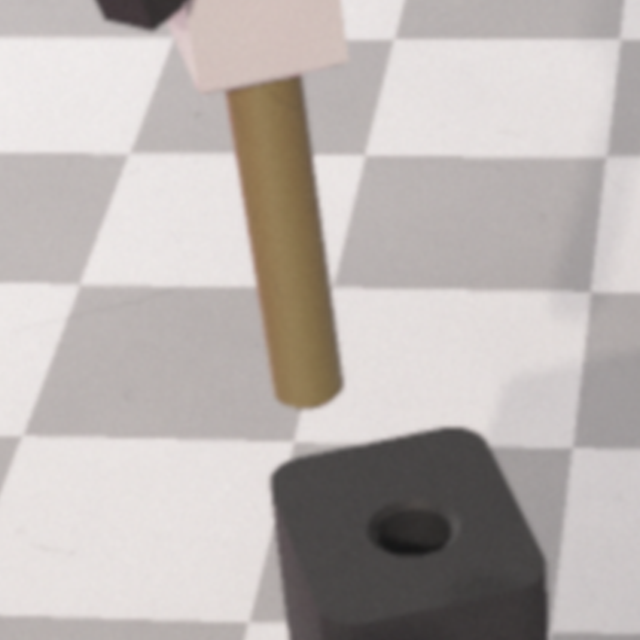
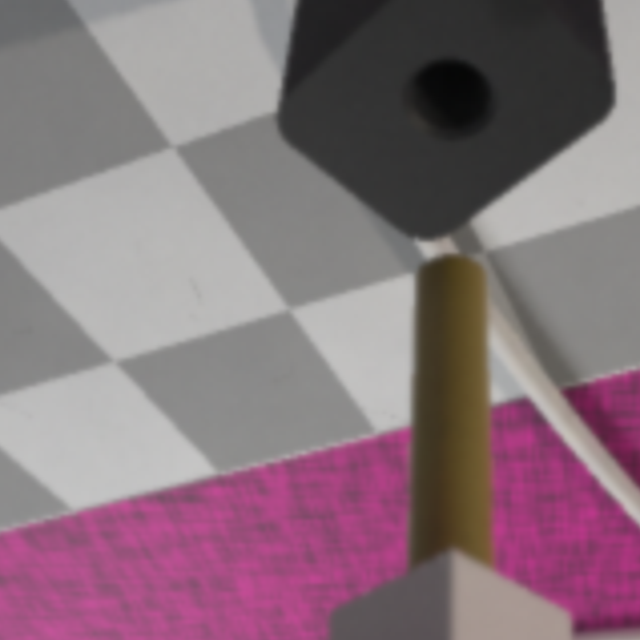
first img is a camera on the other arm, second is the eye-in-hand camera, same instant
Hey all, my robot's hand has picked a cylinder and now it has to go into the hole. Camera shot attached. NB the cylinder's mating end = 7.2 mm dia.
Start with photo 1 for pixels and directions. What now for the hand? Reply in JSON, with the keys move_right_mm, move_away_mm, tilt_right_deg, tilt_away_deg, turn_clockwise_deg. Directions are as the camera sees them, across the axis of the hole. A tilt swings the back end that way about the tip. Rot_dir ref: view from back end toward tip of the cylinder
{"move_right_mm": 9.2, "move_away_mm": -5.7, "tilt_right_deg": 2, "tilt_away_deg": -1, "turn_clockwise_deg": 0}
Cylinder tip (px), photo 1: (309, 393)
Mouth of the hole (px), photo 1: (413, 527)
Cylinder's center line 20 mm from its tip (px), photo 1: (283, 214)
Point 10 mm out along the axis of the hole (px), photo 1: (407, 446)
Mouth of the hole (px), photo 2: (450, 99)
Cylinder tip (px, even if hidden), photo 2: (451, 275)
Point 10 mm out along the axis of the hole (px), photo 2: (449, 163)
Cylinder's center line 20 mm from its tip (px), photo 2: (450, 439)
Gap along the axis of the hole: 13.3 mm
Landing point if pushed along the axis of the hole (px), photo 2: (451, 188)
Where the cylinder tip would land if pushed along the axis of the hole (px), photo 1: (320, 501)

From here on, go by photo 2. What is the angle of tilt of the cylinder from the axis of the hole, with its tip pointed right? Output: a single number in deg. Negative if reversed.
0
